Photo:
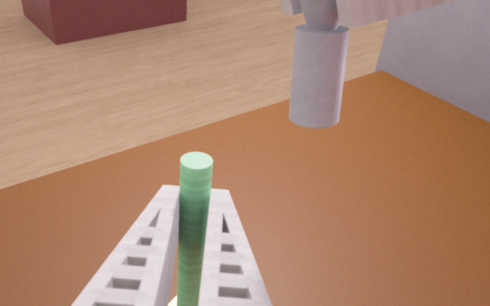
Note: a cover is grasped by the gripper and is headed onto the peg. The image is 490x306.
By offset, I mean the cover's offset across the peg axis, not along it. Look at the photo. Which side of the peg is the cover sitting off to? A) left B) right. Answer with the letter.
B
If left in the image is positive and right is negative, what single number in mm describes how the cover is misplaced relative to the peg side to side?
-23 mm
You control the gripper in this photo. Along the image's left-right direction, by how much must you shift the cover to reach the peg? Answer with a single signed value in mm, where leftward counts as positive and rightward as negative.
+23 mm
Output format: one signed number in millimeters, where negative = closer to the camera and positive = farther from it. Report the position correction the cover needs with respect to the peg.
-19
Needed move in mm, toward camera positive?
19 mm
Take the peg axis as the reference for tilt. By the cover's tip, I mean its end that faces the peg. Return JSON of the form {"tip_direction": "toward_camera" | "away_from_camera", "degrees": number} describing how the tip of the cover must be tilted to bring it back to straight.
{"tip_direction": "away_from_camera", "degrees": 7}
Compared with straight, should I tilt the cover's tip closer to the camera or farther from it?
Farther from the camera.
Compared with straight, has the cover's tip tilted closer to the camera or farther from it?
Closer to the camera.
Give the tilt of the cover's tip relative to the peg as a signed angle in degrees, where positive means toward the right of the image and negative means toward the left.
+4°
